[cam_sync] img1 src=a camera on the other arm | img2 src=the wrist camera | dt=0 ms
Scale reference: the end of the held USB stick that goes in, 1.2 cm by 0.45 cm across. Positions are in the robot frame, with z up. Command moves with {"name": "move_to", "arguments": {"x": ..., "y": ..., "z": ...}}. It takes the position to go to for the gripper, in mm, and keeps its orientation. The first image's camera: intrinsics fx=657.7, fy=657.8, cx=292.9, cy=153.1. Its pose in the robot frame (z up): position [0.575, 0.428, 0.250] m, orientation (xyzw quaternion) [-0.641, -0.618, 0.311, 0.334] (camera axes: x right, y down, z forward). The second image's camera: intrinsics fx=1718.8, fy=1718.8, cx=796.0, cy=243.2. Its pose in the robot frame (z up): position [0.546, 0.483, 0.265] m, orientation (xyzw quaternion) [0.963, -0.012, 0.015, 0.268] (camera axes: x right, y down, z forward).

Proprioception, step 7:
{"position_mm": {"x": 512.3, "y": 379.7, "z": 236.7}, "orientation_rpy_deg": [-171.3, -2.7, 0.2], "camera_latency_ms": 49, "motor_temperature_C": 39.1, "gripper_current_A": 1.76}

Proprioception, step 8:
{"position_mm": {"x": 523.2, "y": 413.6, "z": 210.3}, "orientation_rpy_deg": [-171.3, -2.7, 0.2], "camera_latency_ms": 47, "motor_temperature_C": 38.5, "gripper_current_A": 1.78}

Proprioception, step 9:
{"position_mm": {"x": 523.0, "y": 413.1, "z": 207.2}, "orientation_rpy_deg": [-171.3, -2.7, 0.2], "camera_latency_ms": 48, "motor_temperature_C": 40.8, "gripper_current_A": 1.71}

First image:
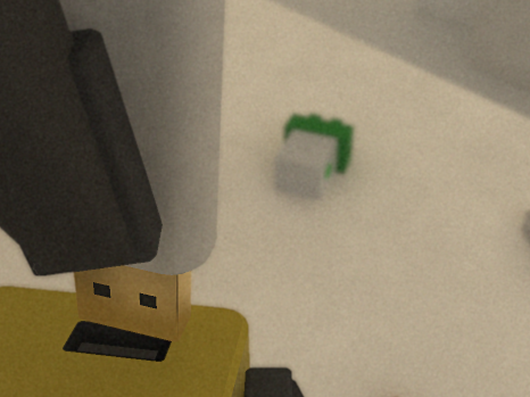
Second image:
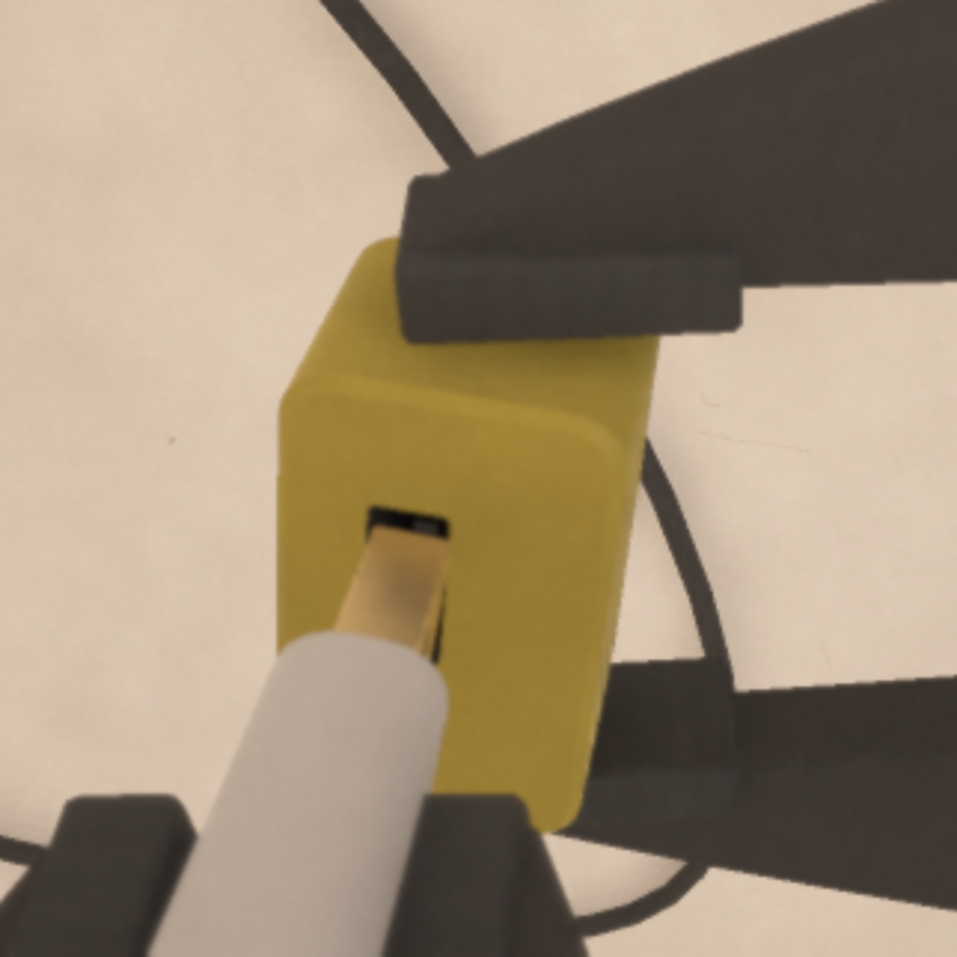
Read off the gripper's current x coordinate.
523.0

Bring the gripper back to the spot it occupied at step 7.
{"name": "move_to", "arguments": {"x": 512.3, "y": 379.7, "z": 236.7}}
